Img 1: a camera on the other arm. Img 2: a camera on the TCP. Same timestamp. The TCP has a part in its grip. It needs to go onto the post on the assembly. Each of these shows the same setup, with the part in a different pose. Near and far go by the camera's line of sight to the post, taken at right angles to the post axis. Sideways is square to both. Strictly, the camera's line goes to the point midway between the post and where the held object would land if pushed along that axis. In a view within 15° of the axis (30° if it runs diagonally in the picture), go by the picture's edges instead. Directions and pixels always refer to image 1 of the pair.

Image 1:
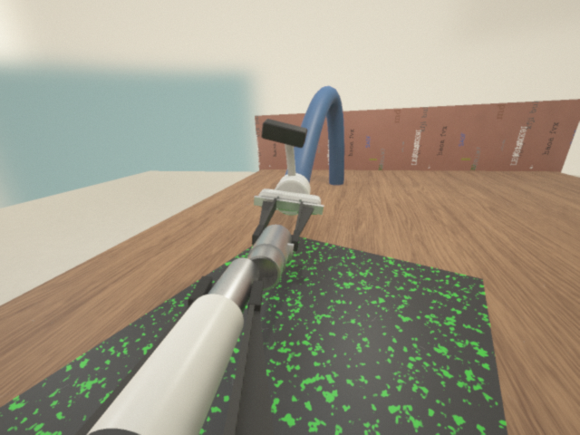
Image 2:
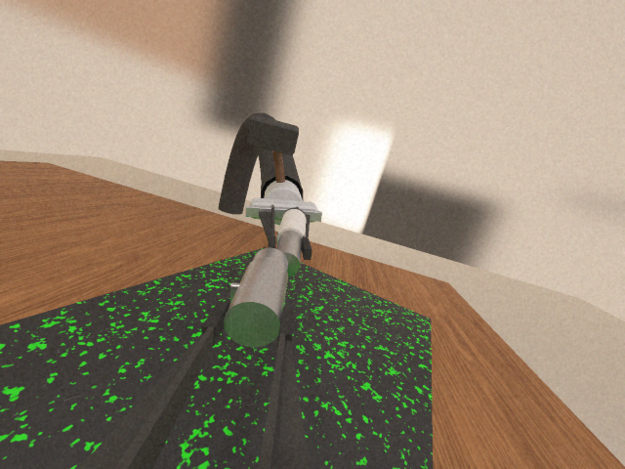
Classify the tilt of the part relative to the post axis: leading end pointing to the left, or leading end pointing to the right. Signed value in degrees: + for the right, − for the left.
0

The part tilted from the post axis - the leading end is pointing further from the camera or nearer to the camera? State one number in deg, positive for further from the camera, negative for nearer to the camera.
0

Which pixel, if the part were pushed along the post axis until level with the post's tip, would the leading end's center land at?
(260, 274)

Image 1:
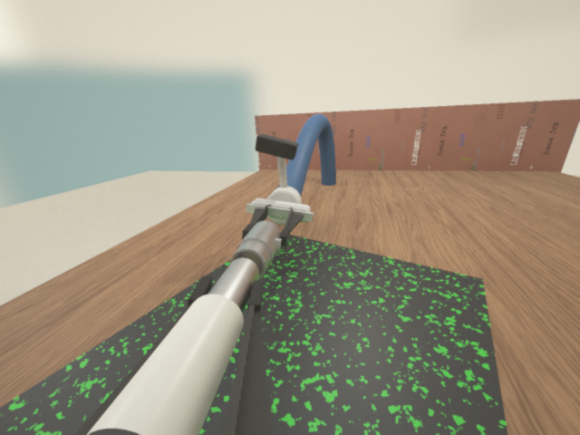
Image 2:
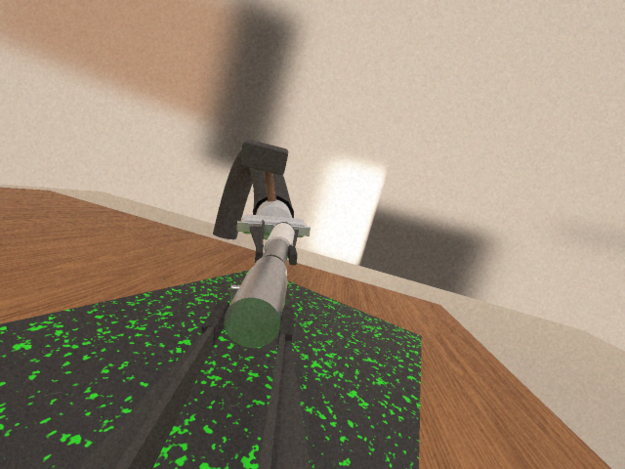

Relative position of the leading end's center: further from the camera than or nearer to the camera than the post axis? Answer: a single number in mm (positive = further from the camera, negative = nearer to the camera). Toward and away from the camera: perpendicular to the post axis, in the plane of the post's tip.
0.0

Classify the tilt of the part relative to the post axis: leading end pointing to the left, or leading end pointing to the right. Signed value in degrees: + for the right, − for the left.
0

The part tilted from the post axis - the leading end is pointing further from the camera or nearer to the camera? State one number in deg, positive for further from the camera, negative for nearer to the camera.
0

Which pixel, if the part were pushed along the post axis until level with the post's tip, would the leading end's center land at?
(243, 272)

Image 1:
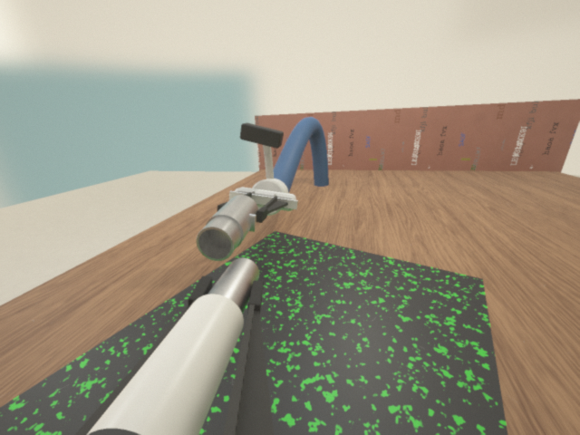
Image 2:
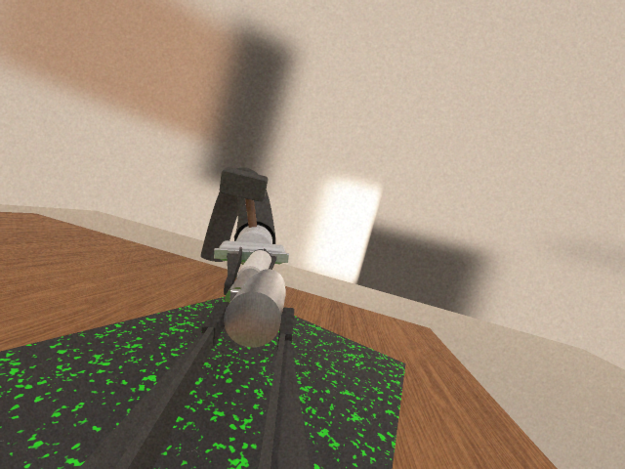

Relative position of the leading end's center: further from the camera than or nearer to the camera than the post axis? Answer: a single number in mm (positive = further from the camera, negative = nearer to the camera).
-1.6

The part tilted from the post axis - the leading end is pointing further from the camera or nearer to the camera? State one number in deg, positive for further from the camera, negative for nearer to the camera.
6

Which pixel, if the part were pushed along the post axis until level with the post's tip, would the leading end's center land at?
(212, 246)

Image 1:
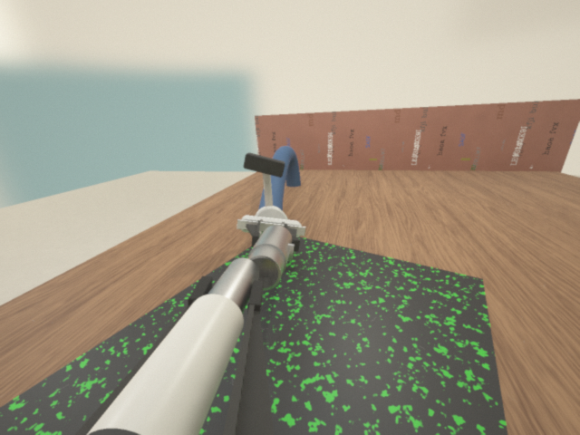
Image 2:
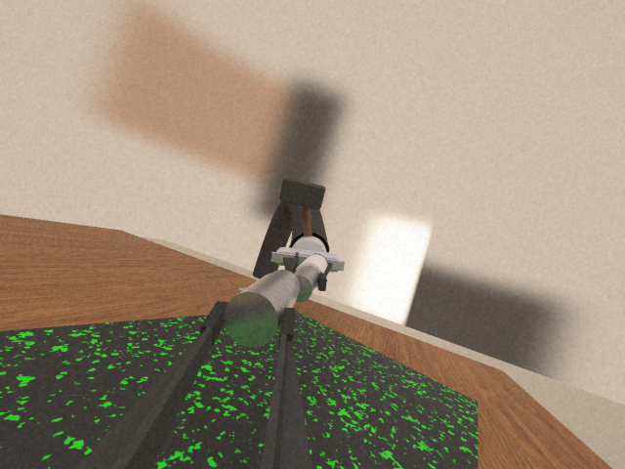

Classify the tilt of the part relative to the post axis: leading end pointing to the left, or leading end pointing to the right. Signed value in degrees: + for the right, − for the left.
0

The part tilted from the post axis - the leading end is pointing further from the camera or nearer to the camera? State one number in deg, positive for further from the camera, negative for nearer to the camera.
0

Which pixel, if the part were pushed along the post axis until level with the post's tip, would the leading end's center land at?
(261, 274)

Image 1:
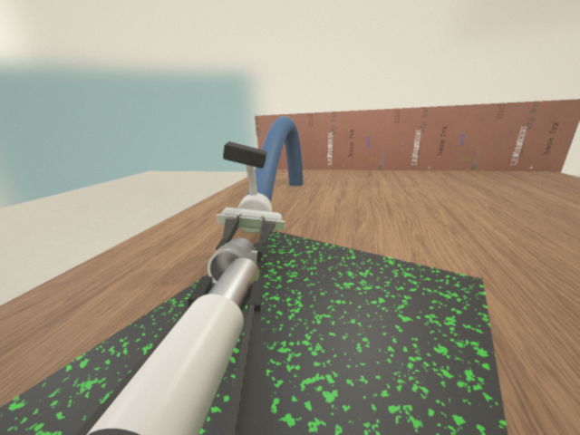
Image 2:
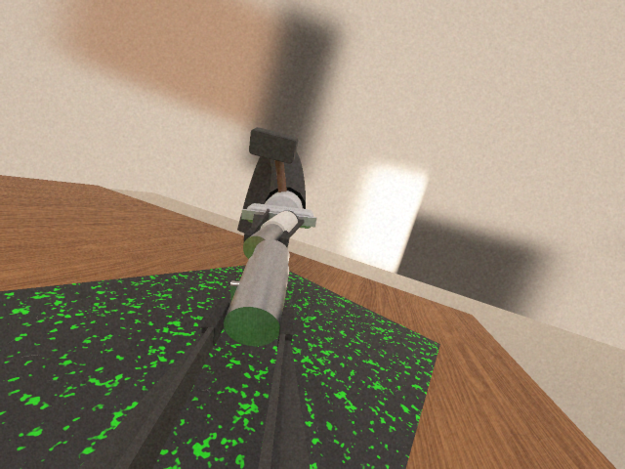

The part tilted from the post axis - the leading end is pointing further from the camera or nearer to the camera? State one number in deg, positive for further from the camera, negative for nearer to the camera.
-17

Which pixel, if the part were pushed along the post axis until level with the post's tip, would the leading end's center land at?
(224, 270)

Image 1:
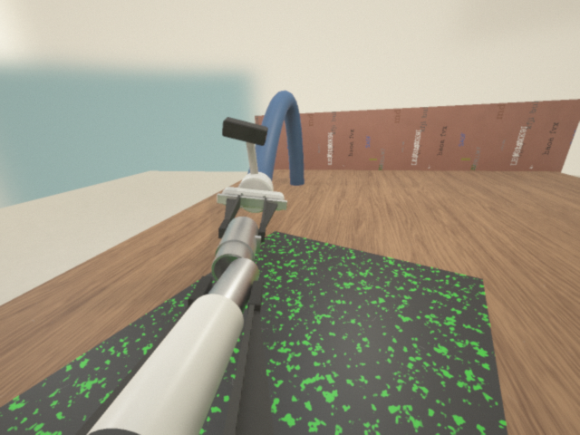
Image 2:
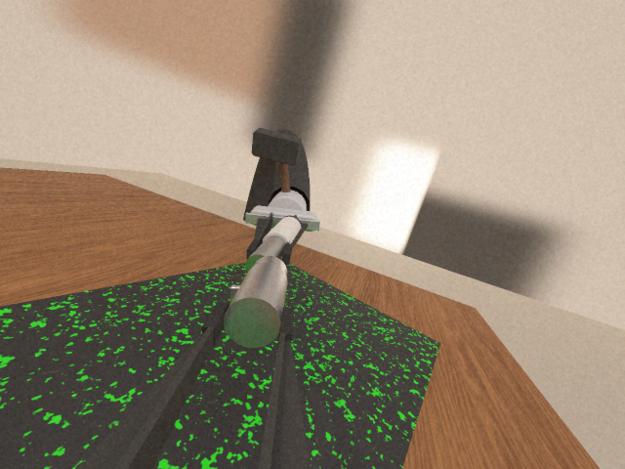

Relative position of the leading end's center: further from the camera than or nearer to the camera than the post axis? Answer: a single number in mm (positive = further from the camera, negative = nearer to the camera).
6.4

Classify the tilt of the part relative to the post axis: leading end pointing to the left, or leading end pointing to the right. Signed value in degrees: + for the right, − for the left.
10

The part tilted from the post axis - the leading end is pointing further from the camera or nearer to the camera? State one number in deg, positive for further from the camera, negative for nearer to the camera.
0

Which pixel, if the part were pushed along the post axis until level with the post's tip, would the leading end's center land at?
(229, 272)
